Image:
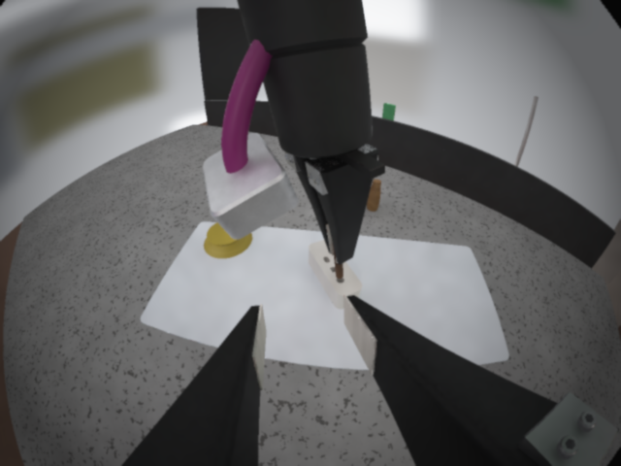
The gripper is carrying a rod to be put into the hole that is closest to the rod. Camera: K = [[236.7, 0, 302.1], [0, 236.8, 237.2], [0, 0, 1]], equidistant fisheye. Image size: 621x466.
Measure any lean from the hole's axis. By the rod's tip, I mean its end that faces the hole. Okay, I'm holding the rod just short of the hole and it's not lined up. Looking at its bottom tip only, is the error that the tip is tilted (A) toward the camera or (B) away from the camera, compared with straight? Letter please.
B

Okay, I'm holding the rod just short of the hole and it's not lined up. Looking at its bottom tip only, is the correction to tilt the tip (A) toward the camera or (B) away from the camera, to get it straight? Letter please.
A

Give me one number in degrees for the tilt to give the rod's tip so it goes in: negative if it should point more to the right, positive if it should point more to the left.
+7°

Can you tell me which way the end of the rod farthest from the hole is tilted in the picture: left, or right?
Left

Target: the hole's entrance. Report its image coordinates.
(340, 280)

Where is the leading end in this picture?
(339, 275)

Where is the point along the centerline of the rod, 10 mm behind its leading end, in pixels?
(339, 270)

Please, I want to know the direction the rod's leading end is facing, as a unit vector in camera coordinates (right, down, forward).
[0.17, 0.64, 0.75]

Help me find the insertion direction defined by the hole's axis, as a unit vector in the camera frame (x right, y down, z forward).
[0.01, 0.75, 0.66]

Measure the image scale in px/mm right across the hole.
0.9

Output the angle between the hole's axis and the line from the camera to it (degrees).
39 degrees

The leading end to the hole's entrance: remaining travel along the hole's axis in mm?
6.2 mm

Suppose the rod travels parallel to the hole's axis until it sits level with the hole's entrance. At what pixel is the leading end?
(339, 278)
